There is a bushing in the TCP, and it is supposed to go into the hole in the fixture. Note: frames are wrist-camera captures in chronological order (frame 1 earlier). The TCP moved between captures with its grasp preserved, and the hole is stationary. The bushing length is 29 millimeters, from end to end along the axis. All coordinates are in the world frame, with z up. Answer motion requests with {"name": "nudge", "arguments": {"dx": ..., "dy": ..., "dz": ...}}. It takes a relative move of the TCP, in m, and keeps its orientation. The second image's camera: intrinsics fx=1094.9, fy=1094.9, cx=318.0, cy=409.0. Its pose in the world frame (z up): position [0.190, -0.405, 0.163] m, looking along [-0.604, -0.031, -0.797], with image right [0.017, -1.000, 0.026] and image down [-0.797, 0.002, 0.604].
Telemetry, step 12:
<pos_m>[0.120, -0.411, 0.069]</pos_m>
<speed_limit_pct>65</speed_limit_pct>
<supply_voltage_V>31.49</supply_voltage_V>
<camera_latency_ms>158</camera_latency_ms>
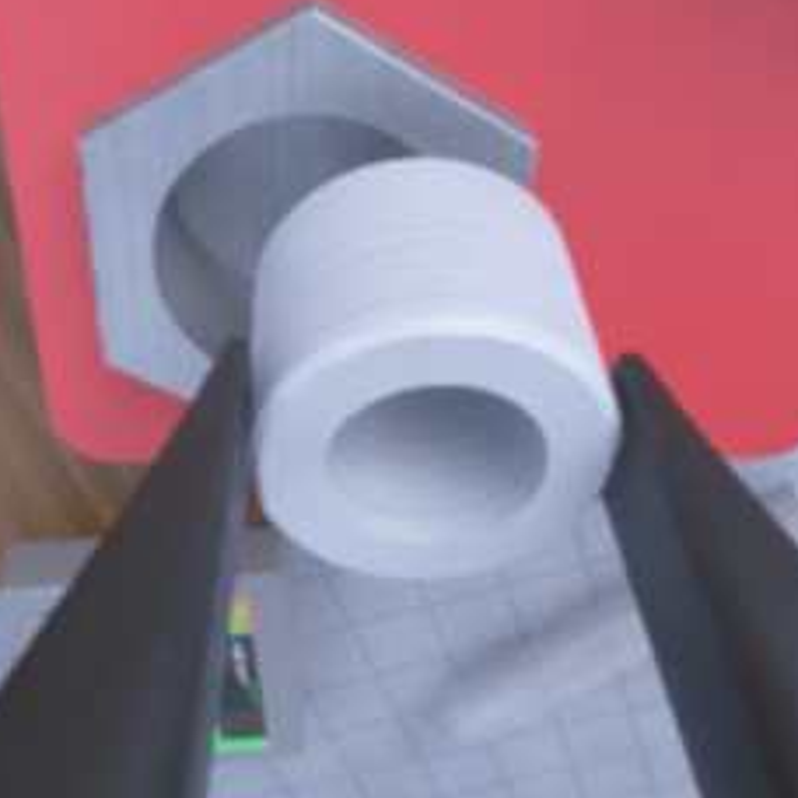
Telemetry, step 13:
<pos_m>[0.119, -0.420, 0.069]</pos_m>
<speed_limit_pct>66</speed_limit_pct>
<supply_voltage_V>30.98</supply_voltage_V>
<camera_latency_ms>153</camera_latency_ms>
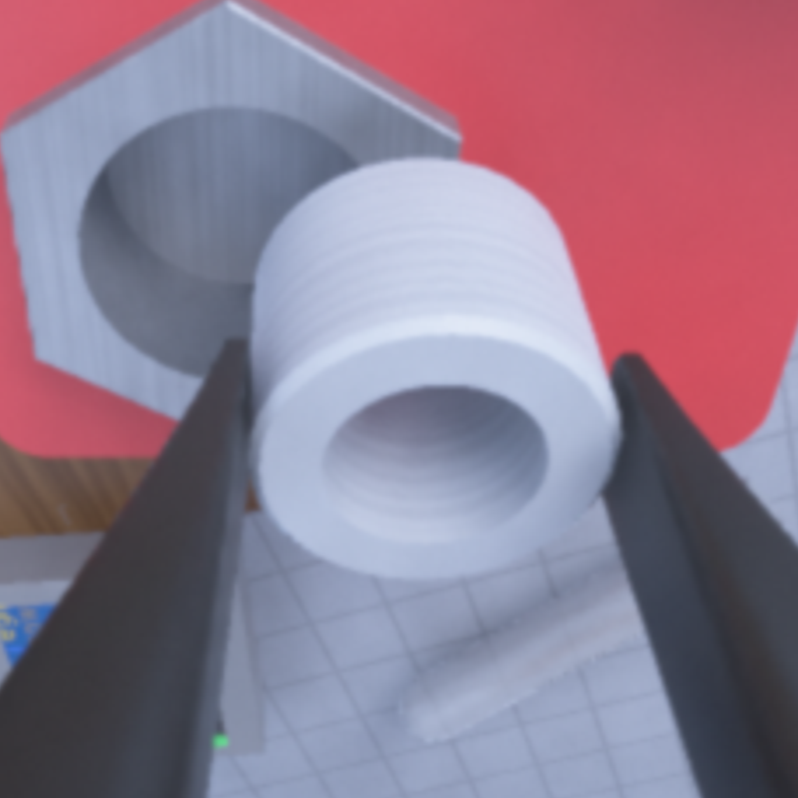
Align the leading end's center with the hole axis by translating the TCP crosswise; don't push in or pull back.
{"name": "nudge", "arguments": {"dx": 0.001, "dy": 0.021, "dz": 0.000}}
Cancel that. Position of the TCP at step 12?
[0.120, -0.411, 0.069]
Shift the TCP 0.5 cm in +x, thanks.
{"name": "nudge", "arguments": {"dx": 0.005, "dy": 0.000, "dz": 0.000}}
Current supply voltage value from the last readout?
30.98 V
